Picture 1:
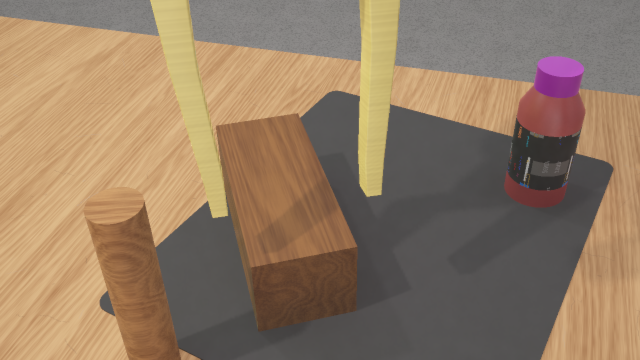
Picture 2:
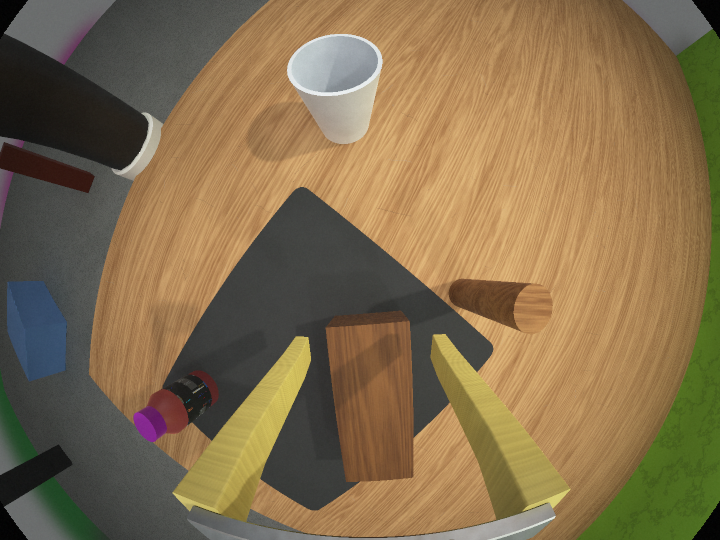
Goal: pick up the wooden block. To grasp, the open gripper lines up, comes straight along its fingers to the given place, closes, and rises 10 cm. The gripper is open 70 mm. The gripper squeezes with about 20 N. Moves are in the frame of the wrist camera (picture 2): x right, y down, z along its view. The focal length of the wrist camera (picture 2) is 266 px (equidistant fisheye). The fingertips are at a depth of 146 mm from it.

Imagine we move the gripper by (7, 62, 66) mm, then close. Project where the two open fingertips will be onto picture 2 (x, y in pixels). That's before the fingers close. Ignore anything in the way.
(334, 393) and (415, 392)

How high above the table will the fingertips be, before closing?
17 mm

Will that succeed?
Yes.

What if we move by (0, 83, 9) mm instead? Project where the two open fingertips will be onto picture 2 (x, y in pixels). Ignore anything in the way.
(318, 452) and (418, 451)

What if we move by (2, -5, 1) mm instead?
(313, 339) and (434, 337)

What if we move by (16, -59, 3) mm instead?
(336, 246) and (457, 244)

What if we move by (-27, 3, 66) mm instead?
(292, 328) and (377, 328)

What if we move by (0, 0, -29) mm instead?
(298, 366) and (447, 363)

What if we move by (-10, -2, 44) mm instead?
(307, 328) and (402, 327)

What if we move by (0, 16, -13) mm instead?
(306, 382) and (435, 380)
